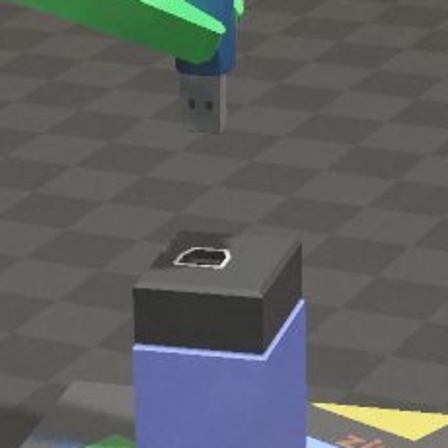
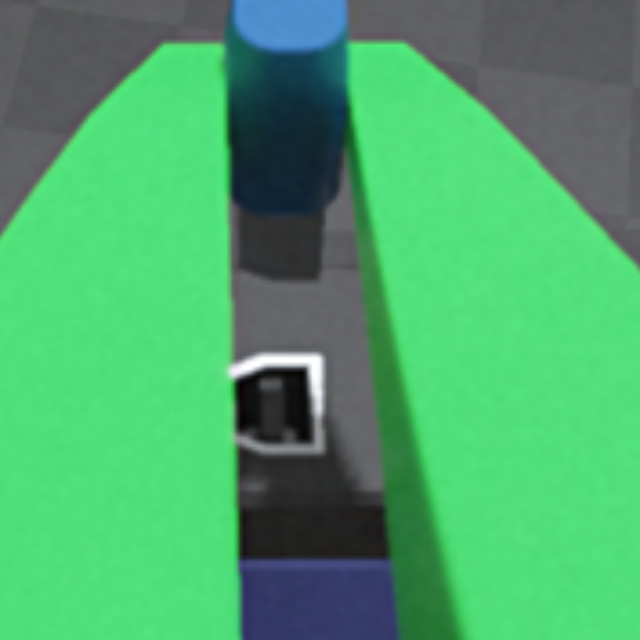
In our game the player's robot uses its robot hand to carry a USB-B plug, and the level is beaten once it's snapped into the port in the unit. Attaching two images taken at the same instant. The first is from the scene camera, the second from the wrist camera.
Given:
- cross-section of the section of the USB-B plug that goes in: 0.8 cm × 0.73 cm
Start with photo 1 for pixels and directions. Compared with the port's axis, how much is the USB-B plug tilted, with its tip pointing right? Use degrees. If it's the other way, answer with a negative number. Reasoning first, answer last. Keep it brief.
Tip at (205, 126)
20 mm back along its center line: (204, 28)
If it were straight, that would be at (203, 27)
The difference has a component of 1.8 px right
At about 5.18 px/mm, that's 1.8 / 5.18 = 0.3 mm
Its rear end leans asin(0.3 / 20) = 1° that way, so its tip points left
Answer: -1
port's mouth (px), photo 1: (204, 257)
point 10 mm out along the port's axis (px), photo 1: (202, 210)
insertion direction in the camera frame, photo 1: [0.04, 0.90, 0.43]
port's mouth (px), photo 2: (272, 404)
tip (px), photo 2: (278, 244)
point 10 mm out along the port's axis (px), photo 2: (274, 354)
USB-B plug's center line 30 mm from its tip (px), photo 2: (287, 35)
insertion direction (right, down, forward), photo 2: [0.02, 0.69, 0.73]
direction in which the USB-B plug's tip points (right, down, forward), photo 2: [0.01, 0.70, 0.71]
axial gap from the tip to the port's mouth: 27.7 mm
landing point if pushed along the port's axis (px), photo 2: (273, 393)
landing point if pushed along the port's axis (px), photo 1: (209, 258)

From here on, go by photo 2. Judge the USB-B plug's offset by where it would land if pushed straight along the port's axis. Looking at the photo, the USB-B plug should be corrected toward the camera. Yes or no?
Yes

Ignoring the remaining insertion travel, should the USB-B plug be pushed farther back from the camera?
No.
